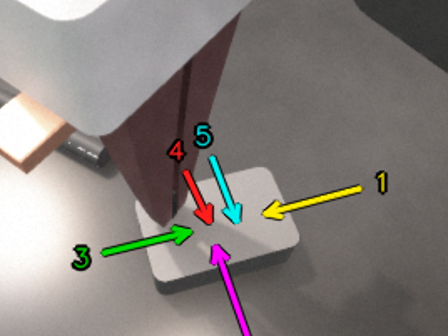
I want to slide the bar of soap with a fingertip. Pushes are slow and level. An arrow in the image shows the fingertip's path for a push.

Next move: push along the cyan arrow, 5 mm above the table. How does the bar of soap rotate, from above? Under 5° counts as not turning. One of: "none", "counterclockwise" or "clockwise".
clockwise
